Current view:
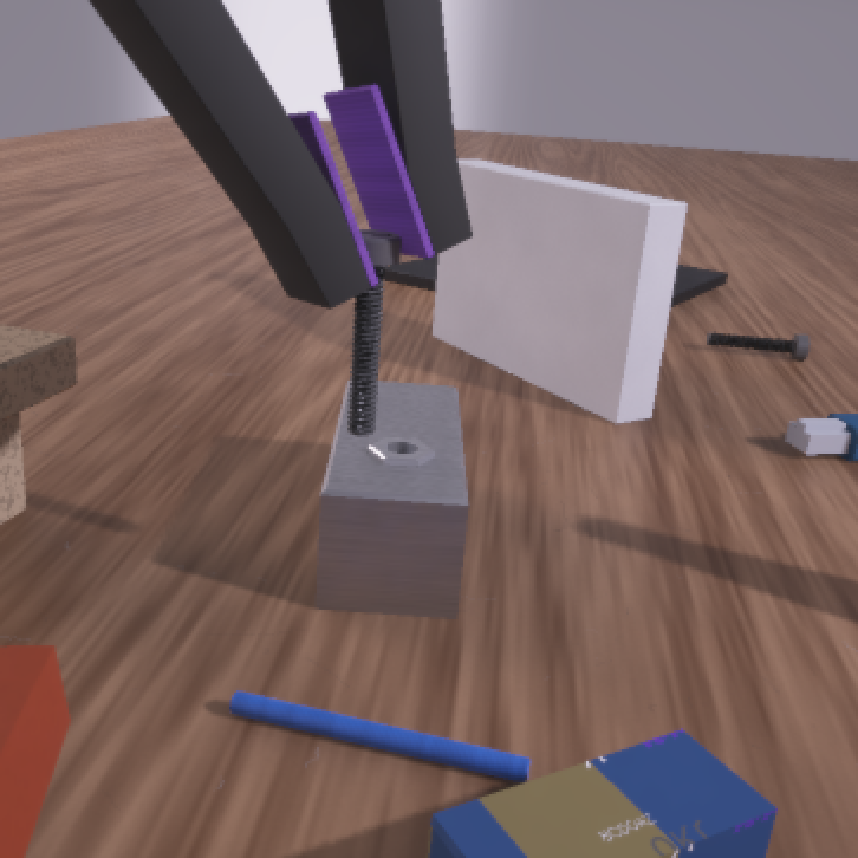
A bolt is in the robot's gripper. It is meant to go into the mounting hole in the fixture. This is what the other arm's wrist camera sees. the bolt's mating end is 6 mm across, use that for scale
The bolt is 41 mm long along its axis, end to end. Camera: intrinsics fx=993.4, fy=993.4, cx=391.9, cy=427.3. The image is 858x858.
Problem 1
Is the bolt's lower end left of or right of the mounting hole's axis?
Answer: left

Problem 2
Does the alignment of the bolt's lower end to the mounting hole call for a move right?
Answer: yes

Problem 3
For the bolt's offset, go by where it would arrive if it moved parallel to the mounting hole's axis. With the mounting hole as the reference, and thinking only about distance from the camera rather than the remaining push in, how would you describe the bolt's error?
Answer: Closer to the camera than the target

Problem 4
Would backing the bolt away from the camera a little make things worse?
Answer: No

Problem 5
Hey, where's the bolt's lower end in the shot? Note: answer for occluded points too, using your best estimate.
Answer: (361, 431)

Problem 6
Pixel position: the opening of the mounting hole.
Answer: (401, 447)

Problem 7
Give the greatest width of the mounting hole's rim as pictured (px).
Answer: 32 px

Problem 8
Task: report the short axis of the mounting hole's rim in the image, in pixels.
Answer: 12 px

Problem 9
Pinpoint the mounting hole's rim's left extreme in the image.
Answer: (385, 446)

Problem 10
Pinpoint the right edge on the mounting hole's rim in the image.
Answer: (417, 448)

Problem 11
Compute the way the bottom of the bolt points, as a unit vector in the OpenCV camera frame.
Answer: [-0.07, 0.93, 0.35]

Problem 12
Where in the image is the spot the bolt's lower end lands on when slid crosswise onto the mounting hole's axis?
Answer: (404, 412)

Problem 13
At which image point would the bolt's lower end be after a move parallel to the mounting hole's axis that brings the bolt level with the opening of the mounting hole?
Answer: (358, 468)

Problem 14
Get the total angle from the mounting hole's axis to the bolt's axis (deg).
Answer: 0°
